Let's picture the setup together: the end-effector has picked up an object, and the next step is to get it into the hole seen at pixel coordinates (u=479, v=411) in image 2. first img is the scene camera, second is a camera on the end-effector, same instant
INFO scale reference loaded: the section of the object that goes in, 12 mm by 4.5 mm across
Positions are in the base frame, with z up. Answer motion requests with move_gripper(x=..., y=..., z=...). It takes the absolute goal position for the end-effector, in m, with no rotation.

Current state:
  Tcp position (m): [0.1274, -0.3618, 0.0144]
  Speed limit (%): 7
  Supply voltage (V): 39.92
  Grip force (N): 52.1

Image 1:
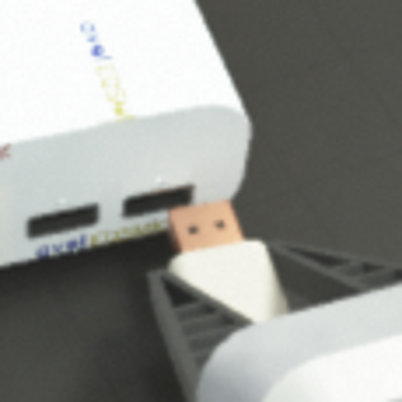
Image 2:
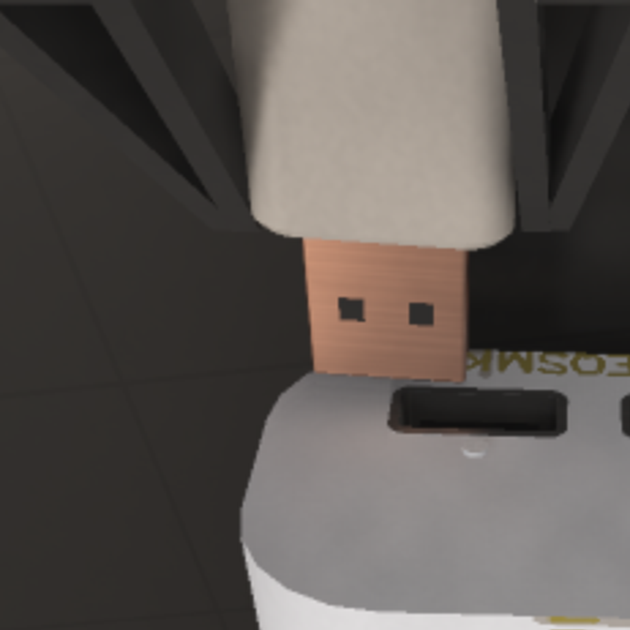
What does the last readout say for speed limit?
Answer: 7%
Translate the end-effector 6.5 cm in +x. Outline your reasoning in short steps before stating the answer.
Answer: Now at [0.1274, -0.3618, 0.0144]
Move by [0.0650, 0.0000, 0.0000]
x: 0.1274 + 0.0650 = 0.1924
y: -0.3618 + 0.0000 = -0.3618
z: 0.0144 + 0.0000 = 0.0144
So: move_gripper(x=0.1924, y=-0.3618, z=0.0144)
